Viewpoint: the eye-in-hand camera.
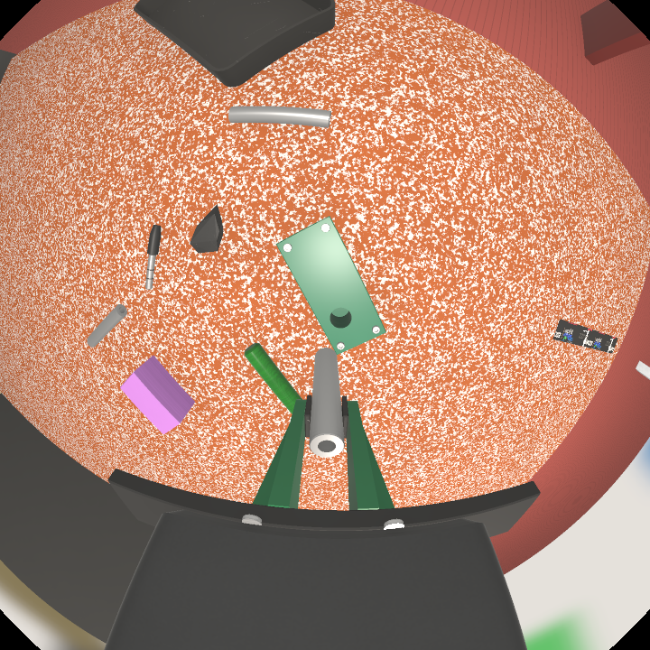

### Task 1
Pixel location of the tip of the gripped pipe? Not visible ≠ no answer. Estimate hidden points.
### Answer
(325, 357)

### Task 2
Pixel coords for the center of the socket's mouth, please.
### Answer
(340, 318)

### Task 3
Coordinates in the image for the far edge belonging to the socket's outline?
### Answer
(340, 328)

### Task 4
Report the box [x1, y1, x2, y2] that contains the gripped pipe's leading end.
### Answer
[314, 347, 337, 367]

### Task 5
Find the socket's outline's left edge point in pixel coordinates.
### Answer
(329, 318)

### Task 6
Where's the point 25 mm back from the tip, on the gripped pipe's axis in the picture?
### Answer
(326, 380)

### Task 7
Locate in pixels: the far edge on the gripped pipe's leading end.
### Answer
(326, 367)

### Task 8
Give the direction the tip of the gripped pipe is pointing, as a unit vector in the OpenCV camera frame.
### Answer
[0.00, -0.35, 0.94]

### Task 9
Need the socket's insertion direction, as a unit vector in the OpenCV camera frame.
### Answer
[0.02, -0.35, 0.94]

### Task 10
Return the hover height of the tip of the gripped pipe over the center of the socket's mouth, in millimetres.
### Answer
21.7

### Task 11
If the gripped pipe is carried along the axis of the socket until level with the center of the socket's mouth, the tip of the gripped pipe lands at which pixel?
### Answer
(326, 342)

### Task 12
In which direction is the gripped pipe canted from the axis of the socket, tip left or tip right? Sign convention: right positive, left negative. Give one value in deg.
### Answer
-1

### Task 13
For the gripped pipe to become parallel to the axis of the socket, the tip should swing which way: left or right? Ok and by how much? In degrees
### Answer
1° right

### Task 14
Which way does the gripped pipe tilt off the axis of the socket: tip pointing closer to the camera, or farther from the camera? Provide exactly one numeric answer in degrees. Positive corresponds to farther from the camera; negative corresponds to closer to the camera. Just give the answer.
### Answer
0

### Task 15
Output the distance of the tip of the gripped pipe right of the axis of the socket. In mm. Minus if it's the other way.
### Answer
-9.4

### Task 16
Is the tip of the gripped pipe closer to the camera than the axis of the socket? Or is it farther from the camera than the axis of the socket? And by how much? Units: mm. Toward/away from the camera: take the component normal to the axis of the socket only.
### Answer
16.7 mm farther
